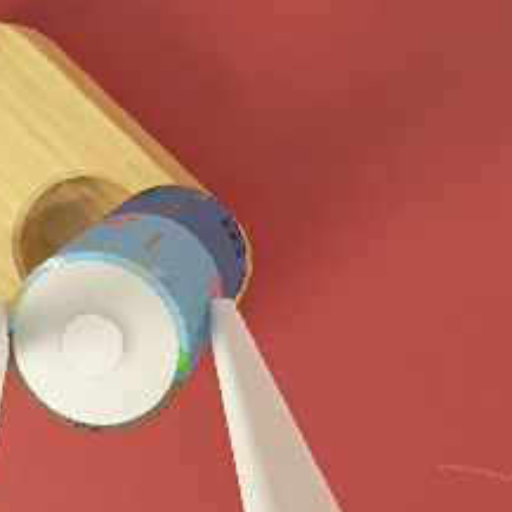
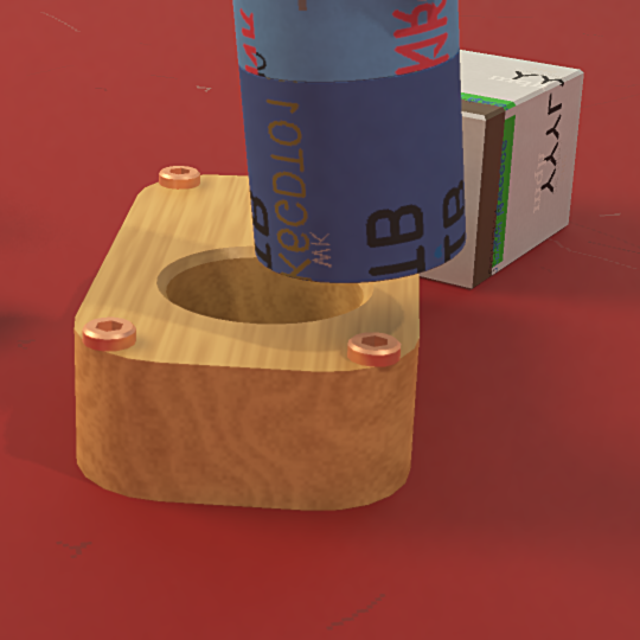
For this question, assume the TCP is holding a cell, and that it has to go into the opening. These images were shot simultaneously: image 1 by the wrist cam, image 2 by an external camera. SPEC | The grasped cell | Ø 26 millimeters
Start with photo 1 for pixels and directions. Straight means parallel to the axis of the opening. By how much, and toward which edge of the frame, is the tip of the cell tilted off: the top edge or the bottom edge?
5.1° toward the top edge
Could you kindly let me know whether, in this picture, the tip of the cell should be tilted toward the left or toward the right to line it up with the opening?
The tip should be tilted toward the left.
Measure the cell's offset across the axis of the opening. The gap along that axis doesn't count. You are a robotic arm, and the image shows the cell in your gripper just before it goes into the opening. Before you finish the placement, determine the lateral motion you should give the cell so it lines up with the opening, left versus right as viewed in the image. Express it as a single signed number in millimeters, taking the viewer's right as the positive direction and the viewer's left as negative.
-18.1 mm
